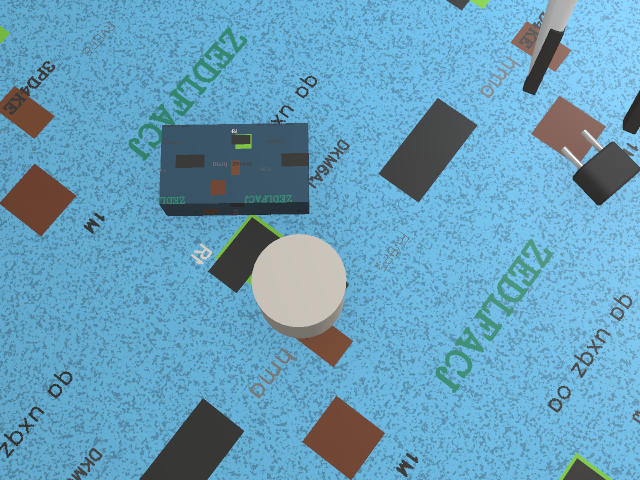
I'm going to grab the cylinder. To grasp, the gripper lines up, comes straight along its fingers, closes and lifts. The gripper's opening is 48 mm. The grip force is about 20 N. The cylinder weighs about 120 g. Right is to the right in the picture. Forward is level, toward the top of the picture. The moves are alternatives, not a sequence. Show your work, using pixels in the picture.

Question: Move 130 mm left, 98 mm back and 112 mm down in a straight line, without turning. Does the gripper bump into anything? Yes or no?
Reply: Path of the gripper's tip: (578, 108) to (331, 323)
Height above the table: 130 mm to 18 mm
After 145 mm, a finger hits the cylinder at (339, 258).
Answer: Yes

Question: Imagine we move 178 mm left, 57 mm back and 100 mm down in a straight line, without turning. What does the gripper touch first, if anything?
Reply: Path of the gripper's tip: (578, 108) to (254, 257)
Height above the table: 130 mm to 31 mm
After 175 mm, a finger hits the cylinder at (338, 254).
Answer: The cylinder

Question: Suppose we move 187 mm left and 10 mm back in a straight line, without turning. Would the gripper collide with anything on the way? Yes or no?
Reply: Path of the gripper's tip: (578, 108) to (223, 125)
Height above the table: 130 mm to 130 mm
Nothing is in the way.
Answer: No
